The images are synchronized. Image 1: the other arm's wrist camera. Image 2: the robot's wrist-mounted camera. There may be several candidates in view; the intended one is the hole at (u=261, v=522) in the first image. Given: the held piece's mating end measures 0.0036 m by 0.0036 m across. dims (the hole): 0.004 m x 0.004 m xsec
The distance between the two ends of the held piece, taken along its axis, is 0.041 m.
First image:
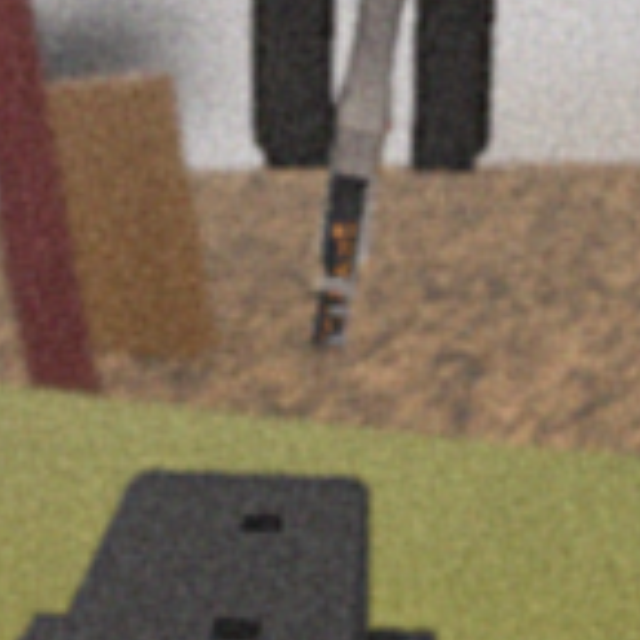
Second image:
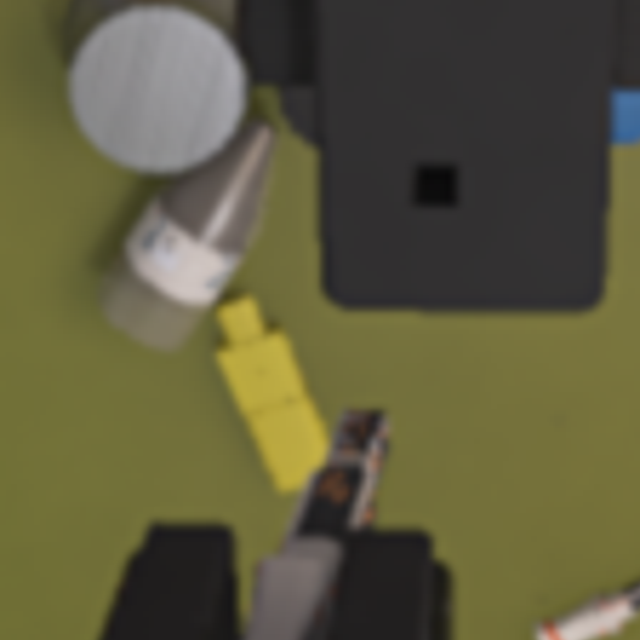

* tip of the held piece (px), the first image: (326, 347)
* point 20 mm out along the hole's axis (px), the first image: (258, 321)
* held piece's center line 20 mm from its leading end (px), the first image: (356, 155)
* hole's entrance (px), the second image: (434, 185)
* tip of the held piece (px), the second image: (367, 425)
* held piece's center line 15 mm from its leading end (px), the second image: (326, 540)
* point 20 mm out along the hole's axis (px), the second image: (424, 295)
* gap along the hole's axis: 1.23 cm
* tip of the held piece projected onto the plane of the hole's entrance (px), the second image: (377, 352)
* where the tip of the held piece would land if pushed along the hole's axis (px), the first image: (326, 457)
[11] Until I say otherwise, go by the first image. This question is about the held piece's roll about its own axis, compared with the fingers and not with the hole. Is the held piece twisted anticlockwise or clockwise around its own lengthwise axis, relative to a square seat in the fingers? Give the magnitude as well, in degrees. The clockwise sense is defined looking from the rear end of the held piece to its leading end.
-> Hard to tell from this view: probably between 24° clockwise and 11° anticlockwise. A closer look or another angle would help.
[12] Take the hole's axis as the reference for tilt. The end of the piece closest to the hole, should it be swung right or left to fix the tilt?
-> It should be swung right.
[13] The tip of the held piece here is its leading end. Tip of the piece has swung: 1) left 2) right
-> 1
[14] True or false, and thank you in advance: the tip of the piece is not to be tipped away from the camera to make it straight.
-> False
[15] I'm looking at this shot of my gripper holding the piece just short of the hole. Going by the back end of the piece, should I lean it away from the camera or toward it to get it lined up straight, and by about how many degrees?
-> Toward the camera, 4°
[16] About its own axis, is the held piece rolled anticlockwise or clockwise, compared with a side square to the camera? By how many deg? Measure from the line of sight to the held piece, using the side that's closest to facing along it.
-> Can't tell exactly from this view: probably between 16° clockwise and 43° anticlockwise. A closer look or another angle would help.
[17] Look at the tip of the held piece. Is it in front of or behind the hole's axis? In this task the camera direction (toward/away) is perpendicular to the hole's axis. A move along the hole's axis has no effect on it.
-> behind
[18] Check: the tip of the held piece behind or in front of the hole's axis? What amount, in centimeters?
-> 1.58 cm behind
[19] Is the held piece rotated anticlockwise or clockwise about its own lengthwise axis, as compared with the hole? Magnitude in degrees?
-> Unclear from this view: probably between 22° clockwise and 13° anticlockwise. I'd look again from closer, or from another side.
